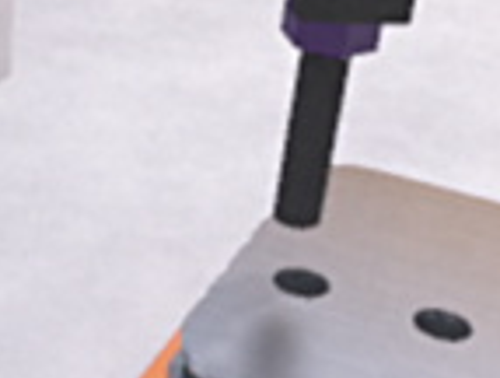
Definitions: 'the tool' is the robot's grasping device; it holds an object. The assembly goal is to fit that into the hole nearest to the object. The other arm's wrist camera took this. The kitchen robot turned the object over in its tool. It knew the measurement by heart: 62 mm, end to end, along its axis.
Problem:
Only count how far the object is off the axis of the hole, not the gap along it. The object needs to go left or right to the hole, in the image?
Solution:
Right
